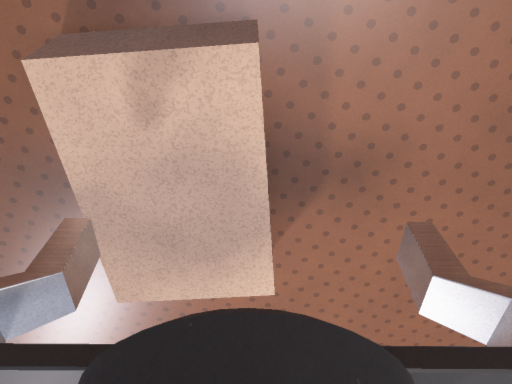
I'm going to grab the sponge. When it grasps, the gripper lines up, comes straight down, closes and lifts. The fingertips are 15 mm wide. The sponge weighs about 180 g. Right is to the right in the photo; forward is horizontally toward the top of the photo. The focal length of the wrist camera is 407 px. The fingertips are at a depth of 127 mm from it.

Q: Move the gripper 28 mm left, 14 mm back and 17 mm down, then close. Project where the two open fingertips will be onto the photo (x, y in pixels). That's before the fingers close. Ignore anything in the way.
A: [42, 236] and [303, 239]

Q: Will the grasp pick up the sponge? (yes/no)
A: no

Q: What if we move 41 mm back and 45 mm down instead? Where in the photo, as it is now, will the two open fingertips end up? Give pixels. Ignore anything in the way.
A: [147, 240] and [354, 242]

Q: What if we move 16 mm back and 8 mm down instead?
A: [113, 255] and [385, 258]
